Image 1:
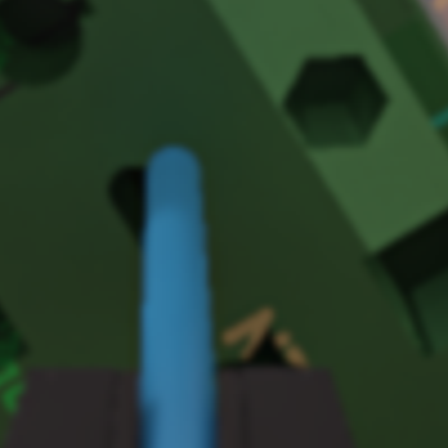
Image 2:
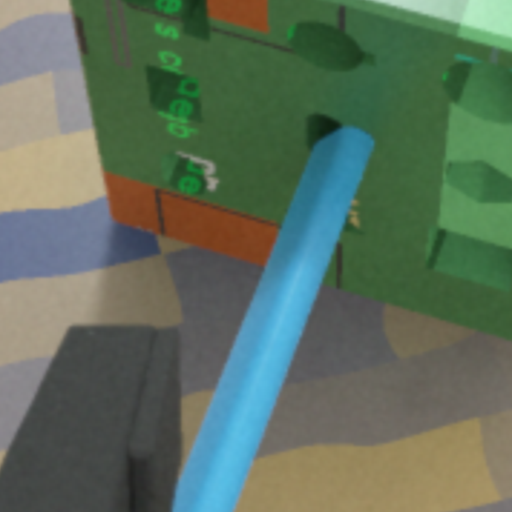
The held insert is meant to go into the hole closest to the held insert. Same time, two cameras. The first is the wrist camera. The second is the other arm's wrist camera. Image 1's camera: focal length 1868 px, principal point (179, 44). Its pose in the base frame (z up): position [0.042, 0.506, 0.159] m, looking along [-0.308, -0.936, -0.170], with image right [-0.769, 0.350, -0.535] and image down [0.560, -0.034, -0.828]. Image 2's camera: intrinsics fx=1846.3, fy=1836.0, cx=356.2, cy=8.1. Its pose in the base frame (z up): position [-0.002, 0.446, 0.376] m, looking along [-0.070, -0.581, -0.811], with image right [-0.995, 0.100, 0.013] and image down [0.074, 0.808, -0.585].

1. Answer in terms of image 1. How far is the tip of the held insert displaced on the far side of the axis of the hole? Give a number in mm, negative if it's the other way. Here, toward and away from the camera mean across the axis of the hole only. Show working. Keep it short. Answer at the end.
Image 1: tip at (173, 201), hole at (150, 215)
Image 2: tip at (344, 143), hole at (325, 137)
Let g be the gap along the axis, d the offset away from image 1's camera, and s the offset to the right in image 1
s ≈ 3.0 mm
In image 1 it looks -1.9 mm out along the axis: 0.29 g + 0.96 d - 0.02 s = -1.9
In image 2 it looks -0.2 mm out along the axis: 0.87 g + 0.46 d + 0.18 s = -0.2
Solving: g = 0.2 mm, d = -2.0 mm
Answer: -2.0

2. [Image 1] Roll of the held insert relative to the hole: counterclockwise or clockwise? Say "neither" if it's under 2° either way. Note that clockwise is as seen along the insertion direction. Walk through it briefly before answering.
Across its tip, its midline runs from (148, 201) to (198, 201)
Matched to the hole, that would run from (152, 214) to (195, 188)
So it's rolled about 32° clockwise
Answer: Clockwise

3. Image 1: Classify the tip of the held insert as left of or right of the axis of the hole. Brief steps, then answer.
Tip at (173, 201), hole at (150, 215)
Gap along the axis ≈ 0.2 mm
Pushed straight in, it lands at (173, 200)
Its miss has a component of 23.3 px right
Scale that way ≈ 7.69 px/mm
Offset = 23.3 / 7.69 = 3.0 mm
Answer: Right
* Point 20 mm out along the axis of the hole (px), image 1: (149, 263)
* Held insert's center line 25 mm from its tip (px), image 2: (296, 264)
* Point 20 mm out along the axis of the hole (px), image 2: (286, 232)
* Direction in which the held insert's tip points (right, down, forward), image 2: [0.31, -0.77, 0.56]
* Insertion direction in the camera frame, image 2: [0.31, -0.77, 0.56]
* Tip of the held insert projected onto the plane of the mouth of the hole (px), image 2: (344, 142)
